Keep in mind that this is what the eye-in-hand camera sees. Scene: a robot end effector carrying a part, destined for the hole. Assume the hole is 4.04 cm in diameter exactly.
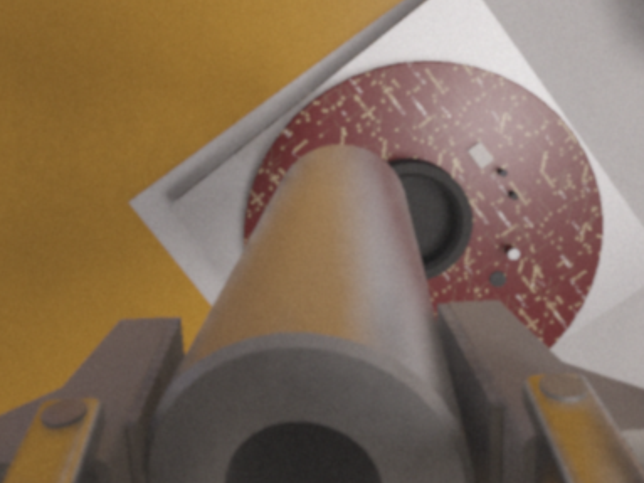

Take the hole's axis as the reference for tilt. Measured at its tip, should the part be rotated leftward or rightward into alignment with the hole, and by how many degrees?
Leftward, 3.5°
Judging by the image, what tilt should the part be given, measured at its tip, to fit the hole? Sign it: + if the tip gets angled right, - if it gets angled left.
-3.5°
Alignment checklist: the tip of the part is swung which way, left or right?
right
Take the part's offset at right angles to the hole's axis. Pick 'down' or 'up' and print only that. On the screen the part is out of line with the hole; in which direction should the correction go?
down
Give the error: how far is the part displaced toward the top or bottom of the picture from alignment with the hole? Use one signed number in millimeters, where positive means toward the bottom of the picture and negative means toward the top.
-29.2 mm
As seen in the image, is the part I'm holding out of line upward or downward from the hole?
upward
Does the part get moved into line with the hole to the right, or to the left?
right
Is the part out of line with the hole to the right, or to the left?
left
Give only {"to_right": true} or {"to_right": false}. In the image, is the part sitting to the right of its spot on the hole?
{"to_right": false}
